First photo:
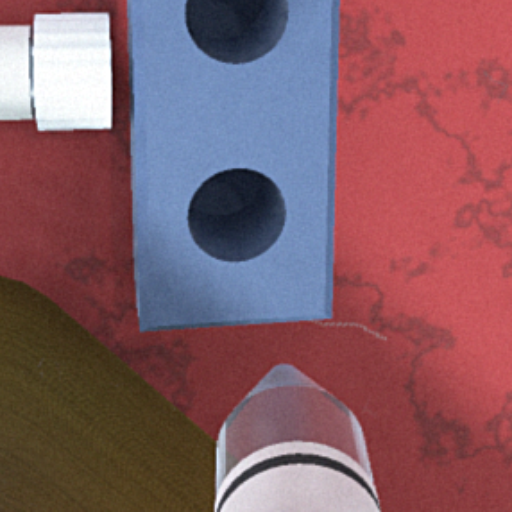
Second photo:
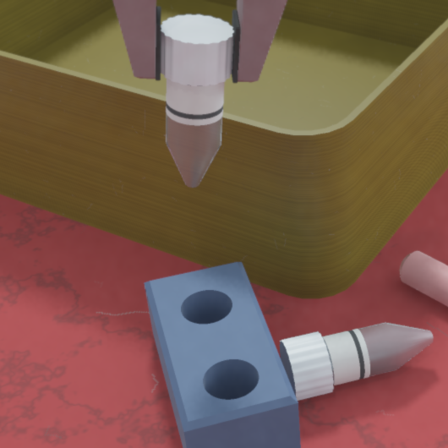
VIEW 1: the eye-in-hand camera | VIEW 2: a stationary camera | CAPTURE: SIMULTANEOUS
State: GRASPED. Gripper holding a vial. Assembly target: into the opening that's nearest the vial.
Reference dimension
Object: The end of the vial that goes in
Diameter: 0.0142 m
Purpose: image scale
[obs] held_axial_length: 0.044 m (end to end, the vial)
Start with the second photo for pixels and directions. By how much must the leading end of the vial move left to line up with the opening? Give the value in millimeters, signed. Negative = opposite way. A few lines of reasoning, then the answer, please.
Leading end at (192, 183), opening at (206, 306)
Gap along the axis ≈ 40.7 mm
Pushed straight in, it lands at (207, 299)
Its miss has a component of 1.5 px right
Scale that way ≈ 3.49 px/mm
Offset = 1.5 / 3.49 = 0.4 mm
Answer: 0.4

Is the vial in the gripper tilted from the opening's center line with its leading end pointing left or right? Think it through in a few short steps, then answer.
Leading end at (192, 183)
30 mm back along its center line: (195, 81)
If it were straight, that would be at (179, 84)
The difference has a component of 16.6 px right
At about 4.06 px/mm, that's 16.6 / 4.06 = 4.1 mm
Its tail end leans asin(4.1 / 30) = 8° that way, so its leading end points left
Answer: Left

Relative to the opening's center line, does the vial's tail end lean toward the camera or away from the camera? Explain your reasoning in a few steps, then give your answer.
If it were straight, the vial would be seen about 56° from end-on
It's seen about 58° from end-on
Its tail end leans 58 - 56 = 2° away from the camera, so its leading end points toward the camera
Answer: Away

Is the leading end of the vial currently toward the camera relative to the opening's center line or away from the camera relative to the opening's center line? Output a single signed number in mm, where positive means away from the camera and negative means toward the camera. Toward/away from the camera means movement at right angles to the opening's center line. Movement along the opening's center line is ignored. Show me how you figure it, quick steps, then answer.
The second photo: leading end at (192, 183), opening at (206, 306)
The first photo: leading end at (283, 378), opening at (237, 215)
Let g be the gap along the axis, d the offset away from the second photo's camera, and s the offset to the right in the second photo
s ≈ 0.4 mm
In the second photo it looks 32.8 mm out along the axis: 0.76 g + 0.66 d = 32.8
In the first photo it looks 18.1 mm out along the axis: 0.39 g + 0.82 d - 0.43 s = 18.1
Solving: g = 40.6 mm, d = 3.0 mm
Answer: 3.0
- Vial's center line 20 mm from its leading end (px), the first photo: (295, 502)
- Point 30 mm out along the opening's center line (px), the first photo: (273, 307)
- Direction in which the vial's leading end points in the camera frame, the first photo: [-0.01, -0.24, 0.97]
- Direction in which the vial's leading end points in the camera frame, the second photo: [-0.11, 0.83, 0.55]
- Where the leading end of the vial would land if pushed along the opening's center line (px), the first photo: (231, 234)
